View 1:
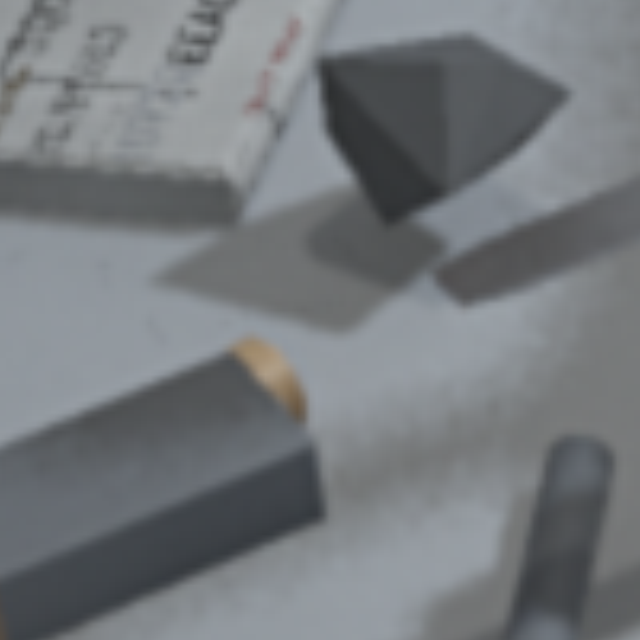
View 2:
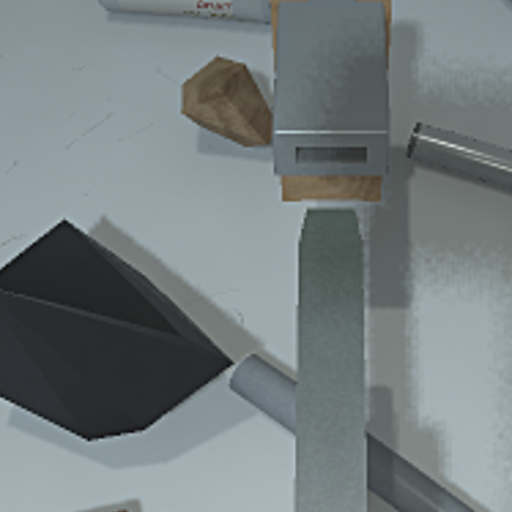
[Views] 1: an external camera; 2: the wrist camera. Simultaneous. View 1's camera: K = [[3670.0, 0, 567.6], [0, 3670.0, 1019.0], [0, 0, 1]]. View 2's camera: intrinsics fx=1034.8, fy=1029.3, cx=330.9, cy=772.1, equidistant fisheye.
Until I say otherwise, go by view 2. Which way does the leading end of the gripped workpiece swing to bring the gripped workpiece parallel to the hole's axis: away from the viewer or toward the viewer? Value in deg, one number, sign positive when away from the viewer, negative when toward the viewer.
0
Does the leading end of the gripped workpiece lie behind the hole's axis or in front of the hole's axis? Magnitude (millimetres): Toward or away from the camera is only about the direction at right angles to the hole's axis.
10.8 mm in front
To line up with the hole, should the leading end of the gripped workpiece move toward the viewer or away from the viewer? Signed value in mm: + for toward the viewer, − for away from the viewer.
-10.8
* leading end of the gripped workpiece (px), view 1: (445,290)
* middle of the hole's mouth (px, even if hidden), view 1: (280,433)
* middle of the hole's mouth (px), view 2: (331,155)
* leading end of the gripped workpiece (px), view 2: (330,209)
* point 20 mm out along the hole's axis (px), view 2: (331,229)
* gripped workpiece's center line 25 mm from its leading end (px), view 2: (330,323)
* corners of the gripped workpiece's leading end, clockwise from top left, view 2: (306,208), (354,208), (354,210), (306,210)
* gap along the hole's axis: 24.5 mm
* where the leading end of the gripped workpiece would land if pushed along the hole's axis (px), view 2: (330,115)
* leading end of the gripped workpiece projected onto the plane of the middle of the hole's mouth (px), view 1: (270,363)
